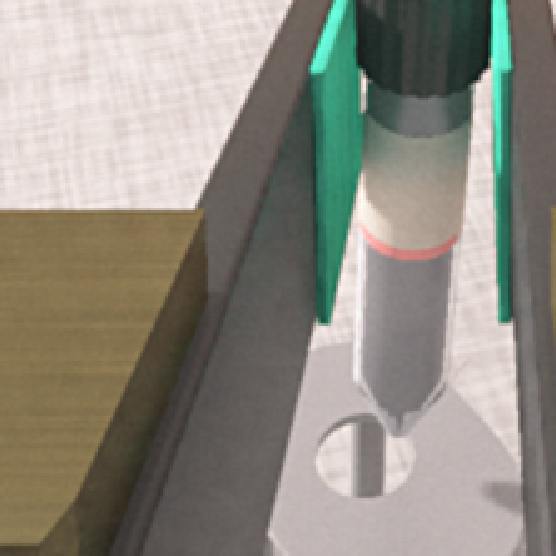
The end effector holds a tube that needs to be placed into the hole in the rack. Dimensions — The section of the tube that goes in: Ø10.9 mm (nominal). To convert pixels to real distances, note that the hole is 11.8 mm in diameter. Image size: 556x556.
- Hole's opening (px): (364, 454)
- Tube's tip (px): (398, 428)
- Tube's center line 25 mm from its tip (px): (408, 277)
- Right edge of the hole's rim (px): (414, 455)
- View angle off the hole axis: 38°
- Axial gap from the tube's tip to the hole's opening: 6.2 mm
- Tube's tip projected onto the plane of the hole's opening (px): (396, 462)
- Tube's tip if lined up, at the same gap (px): (365, 420)
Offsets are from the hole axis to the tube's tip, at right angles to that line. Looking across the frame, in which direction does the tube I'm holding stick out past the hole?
To the right.
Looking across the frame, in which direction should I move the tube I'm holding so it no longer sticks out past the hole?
To the left.
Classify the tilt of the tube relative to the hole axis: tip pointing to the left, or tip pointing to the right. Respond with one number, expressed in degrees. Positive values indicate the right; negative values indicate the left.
-1
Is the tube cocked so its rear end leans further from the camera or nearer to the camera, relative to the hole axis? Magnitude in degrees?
1° nearer
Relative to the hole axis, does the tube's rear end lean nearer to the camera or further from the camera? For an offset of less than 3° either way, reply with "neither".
neither
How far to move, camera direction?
1.0 mm away from the camera.
